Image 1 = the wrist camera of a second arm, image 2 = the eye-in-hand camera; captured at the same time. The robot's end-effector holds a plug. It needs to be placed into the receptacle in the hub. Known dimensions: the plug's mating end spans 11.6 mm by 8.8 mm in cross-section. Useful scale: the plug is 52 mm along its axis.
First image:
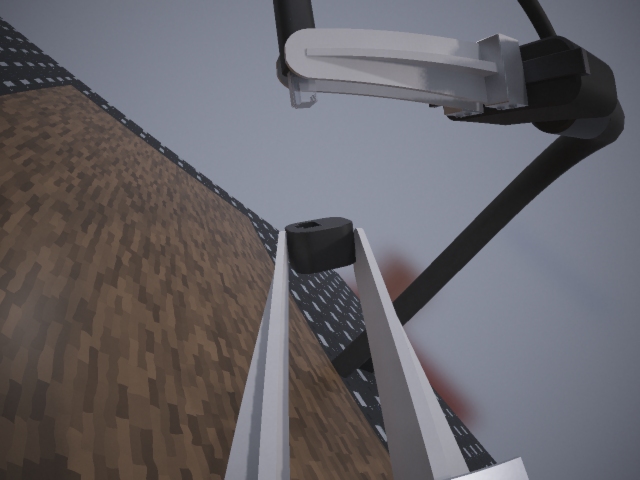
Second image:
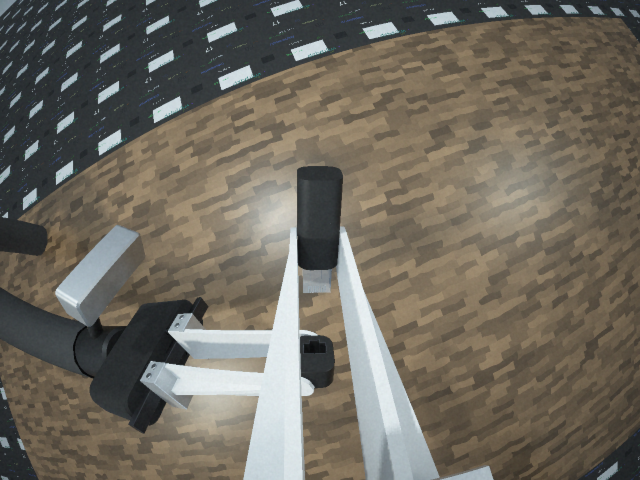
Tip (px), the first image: (306, 105)
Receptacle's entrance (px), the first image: (309, 224)
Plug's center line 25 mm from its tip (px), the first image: (298, 49)
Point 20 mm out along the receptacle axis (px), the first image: (302, 175)
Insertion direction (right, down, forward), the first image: [0.13, 0.97, 0.22]
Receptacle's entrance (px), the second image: (314, 348)
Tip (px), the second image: (316, 288)
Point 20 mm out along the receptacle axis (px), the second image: (314, 323)
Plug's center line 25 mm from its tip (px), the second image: (317, 239)
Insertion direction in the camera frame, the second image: [0.00, 0.85, 0.52]
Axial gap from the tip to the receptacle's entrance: 4.85 cm
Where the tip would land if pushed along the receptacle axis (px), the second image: (315, 355)
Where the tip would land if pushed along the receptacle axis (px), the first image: (321, 222)
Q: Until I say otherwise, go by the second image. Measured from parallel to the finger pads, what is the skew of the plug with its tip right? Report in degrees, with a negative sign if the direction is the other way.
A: -1
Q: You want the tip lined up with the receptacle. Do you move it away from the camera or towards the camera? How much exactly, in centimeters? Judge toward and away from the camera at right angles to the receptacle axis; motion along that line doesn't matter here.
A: 0.52 cm away
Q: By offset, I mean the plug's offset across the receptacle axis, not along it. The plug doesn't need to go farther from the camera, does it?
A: Yes, it does.
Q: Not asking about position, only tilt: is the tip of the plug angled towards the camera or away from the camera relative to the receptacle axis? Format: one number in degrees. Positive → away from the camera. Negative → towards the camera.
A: 0
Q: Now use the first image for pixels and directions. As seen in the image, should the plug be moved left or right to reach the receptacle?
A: Left
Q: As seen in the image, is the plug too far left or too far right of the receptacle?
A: Too far right
